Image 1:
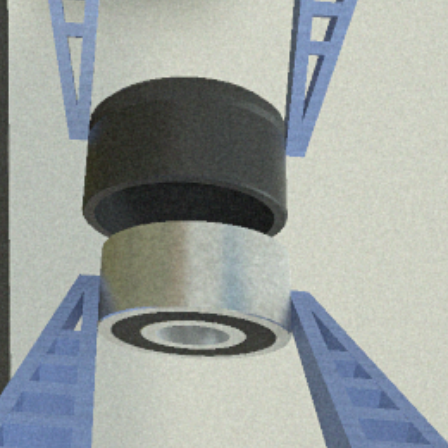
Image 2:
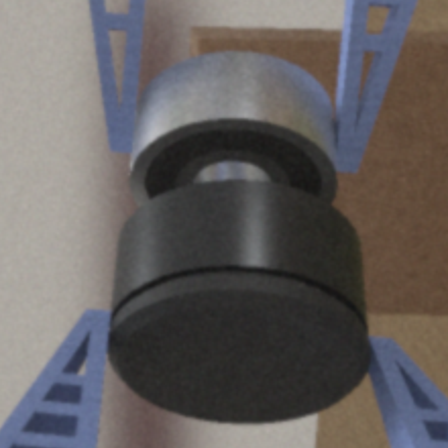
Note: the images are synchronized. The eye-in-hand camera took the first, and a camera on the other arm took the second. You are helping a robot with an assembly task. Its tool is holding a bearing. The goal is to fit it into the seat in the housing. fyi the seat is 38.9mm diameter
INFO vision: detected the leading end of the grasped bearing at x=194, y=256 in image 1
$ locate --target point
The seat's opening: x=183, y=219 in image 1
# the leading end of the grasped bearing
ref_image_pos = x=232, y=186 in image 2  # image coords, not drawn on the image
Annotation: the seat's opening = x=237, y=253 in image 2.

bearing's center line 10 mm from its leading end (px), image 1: x=193, y=303
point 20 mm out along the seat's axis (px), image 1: x=180, y=308
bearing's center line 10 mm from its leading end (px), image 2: x=232, y=145
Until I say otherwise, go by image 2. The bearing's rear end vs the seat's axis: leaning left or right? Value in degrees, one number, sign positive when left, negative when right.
0
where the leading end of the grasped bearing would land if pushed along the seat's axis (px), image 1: x=195, y=209
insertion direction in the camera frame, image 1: [0.08, -0.88, 0.46]
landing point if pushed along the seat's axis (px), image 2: x=231, y=232
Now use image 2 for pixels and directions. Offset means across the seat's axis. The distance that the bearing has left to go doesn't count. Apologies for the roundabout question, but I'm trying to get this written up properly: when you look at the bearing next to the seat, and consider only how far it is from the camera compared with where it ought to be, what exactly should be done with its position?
Move it farther from the camera
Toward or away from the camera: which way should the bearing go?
Away from the camera
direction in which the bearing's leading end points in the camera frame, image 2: [-0.09, 0.76, -0.64]
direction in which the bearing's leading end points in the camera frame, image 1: [0.08, -0.88, 0.46]
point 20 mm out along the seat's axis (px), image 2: x=238, y=168
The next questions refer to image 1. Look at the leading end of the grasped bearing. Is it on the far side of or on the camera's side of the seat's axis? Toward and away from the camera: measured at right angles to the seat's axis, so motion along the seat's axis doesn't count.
camera's side
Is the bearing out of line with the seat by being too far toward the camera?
Yes
